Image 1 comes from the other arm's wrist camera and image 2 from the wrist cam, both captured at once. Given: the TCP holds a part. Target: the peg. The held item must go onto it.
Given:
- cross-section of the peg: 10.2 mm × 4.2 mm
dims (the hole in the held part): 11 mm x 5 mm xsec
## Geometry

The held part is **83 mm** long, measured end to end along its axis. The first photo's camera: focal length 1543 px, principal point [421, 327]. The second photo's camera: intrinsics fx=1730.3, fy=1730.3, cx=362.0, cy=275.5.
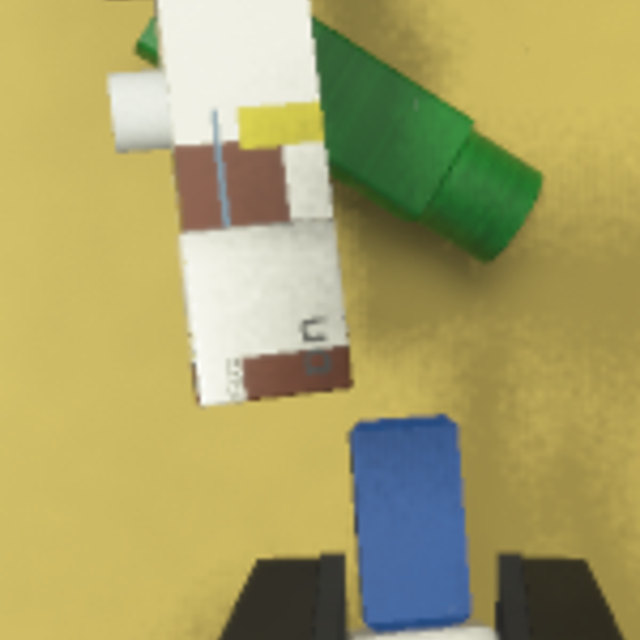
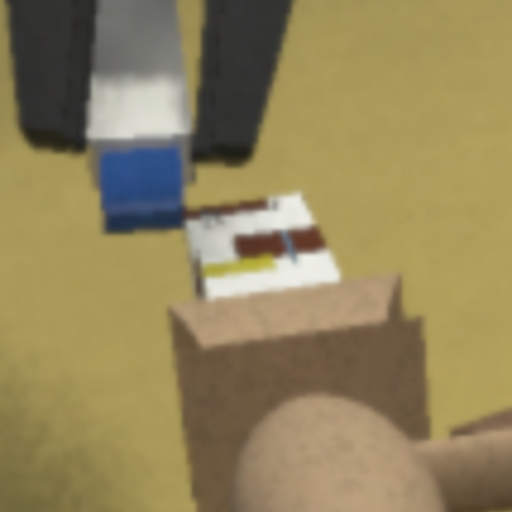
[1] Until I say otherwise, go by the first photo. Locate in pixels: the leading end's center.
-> [273, 397]
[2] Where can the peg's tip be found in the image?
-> [401, 417]
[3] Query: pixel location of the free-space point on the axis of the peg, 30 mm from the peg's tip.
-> [379, 109]
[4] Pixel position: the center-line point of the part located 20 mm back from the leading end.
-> [249, 192]
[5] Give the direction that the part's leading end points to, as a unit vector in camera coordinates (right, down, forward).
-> [0.12, 0.99, -0.02]
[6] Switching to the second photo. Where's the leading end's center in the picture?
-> [245, 234]
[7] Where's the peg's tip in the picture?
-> [144, 220]
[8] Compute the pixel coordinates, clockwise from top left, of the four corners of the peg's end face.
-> [110, 214], [177, 210], [178, 225], [111, 230]
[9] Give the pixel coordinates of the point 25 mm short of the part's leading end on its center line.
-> [272, 317]
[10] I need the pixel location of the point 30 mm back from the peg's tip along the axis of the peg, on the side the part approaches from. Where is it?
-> [149, 330]
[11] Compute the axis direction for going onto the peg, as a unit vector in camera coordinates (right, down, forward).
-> [-0.13, -0.42, 0.90]
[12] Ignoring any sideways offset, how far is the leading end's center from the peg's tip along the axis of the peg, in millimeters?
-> 3 mm
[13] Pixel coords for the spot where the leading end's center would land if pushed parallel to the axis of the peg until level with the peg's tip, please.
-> [244, 225]
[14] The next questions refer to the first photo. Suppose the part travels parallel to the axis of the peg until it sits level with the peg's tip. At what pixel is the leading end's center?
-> [275, 426]
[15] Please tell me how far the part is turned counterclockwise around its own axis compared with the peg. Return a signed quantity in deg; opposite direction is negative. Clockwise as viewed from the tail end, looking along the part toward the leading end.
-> 3
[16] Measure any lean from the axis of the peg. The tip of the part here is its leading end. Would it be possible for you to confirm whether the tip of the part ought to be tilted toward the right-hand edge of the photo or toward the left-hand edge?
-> It ought to be tilted toward the left-hand edge.
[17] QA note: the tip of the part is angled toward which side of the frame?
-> Right
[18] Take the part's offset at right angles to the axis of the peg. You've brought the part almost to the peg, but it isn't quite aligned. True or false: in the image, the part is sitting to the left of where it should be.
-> True
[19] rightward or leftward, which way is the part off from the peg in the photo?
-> leftward
